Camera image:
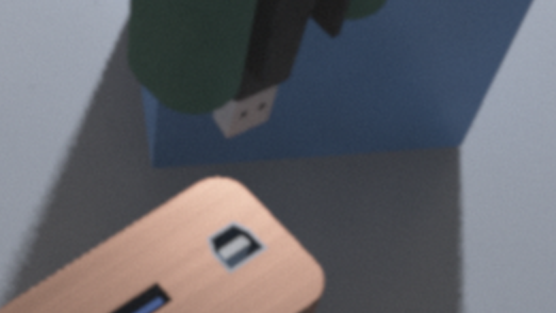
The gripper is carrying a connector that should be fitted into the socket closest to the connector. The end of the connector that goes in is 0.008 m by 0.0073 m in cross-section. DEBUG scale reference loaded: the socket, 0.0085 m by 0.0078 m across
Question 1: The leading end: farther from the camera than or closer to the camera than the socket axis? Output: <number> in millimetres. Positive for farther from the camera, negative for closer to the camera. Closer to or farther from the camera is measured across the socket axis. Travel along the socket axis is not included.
4
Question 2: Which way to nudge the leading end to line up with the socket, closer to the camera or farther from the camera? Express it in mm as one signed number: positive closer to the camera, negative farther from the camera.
4
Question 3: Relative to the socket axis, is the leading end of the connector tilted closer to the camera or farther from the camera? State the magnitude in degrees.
5° farther
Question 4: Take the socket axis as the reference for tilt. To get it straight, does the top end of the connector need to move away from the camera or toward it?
Away
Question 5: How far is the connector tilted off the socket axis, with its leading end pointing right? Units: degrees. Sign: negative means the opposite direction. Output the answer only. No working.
-3
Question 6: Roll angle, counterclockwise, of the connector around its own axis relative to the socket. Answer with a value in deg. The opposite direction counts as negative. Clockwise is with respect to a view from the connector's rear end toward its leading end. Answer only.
-9
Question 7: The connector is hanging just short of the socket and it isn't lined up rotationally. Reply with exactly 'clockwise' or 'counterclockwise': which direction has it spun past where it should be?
clockwise
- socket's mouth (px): (234,245)
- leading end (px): (236,113)
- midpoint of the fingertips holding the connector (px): (260,21)
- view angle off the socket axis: 34°
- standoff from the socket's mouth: 33 mm
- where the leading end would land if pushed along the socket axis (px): (216,224)
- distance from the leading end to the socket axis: 6 mm
